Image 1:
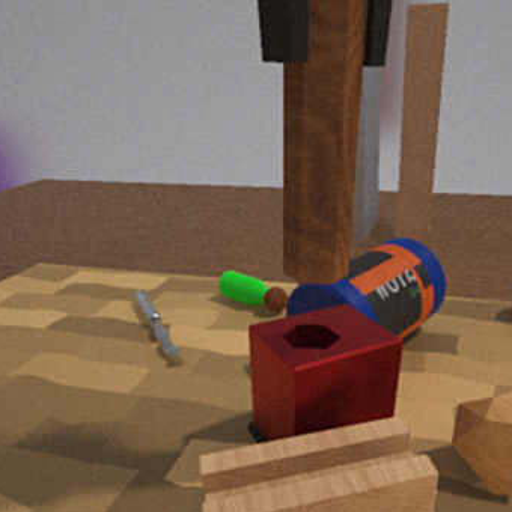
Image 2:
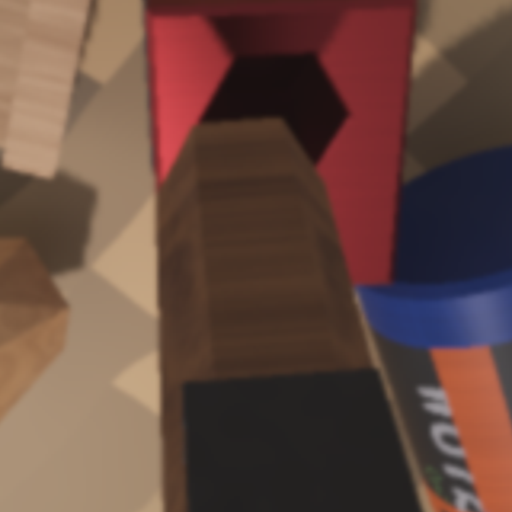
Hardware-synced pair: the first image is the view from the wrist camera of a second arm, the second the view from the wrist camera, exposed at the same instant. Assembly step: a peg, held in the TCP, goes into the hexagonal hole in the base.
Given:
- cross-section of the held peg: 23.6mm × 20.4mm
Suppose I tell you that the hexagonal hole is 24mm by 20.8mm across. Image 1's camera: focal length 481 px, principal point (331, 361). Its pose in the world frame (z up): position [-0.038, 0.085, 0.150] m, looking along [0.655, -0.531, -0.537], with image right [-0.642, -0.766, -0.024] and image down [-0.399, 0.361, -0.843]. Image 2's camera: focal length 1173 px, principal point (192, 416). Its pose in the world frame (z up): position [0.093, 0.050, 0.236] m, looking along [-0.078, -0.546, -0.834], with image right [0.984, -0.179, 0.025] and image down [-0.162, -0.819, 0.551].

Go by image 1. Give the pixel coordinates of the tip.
(315, 274)

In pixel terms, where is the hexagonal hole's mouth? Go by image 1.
(311, 335)

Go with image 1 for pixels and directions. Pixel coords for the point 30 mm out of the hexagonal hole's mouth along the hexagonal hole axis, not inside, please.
(312, 264)

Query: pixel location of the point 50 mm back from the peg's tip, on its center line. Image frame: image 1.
(321, 120)

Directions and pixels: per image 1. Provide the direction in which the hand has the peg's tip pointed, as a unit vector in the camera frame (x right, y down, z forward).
[-0.05, 0.87, 0.49]

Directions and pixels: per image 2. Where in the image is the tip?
(239, 187)

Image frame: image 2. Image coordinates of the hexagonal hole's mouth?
(274, 120)

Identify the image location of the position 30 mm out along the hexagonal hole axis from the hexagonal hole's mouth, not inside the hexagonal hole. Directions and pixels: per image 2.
(292, 208)

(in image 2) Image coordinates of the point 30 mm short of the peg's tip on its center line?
(257, 308)

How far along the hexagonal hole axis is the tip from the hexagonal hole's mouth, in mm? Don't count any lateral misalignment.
28.7 mm

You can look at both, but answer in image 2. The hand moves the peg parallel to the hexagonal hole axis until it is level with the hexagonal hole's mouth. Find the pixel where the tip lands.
(228, 105)

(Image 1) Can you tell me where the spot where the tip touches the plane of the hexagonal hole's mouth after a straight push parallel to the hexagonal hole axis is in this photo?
(314, 344)

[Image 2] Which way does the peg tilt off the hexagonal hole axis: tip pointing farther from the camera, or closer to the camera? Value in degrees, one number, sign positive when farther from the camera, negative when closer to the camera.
-1

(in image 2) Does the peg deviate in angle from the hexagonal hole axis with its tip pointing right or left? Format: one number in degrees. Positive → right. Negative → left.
0

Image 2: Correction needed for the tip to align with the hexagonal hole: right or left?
Right

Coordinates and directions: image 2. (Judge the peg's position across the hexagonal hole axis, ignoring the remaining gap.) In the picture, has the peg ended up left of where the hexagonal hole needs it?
Yes

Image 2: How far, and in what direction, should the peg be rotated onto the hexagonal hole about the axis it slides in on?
2 degrees clockwise

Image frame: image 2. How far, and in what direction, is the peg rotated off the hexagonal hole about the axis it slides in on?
2 degrees counterclockwise

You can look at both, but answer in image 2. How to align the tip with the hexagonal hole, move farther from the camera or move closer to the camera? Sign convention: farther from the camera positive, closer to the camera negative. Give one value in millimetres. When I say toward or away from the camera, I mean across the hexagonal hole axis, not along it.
3.9

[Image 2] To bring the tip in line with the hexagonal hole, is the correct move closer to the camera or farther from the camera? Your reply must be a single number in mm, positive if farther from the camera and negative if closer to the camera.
3.9
